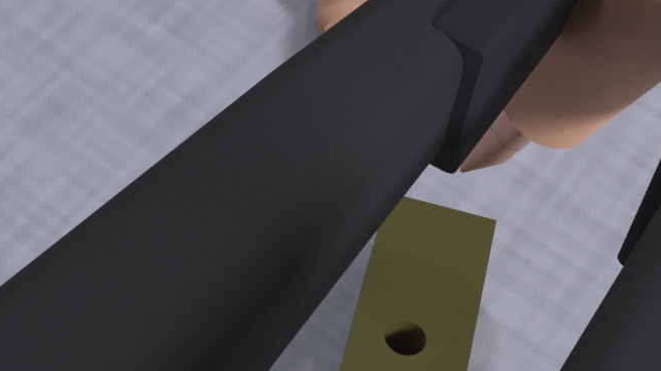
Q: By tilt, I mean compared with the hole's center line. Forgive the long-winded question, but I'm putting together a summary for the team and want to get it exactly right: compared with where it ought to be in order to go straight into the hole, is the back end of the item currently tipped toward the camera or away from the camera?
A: Toward

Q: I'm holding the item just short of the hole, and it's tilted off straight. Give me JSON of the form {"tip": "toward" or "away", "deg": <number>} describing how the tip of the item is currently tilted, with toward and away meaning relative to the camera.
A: {"tip": "away", "deg": 10}

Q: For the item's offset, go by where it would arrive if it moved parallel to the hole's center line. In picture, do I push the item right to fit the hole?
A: No

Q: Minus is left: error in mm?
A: 1 mm

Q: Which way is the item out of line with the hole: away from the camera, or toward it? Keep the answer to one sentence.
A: It is out of line away from the camera.

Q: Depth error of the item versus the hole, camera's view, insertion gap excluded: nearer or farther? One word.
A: farther

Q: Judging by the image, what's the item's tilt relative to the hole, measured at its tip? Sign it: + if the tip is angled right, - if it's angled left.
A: -19°

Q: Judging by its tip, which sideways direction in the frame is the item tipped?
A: Left

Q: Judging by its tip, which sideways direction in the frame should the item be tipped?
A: Right
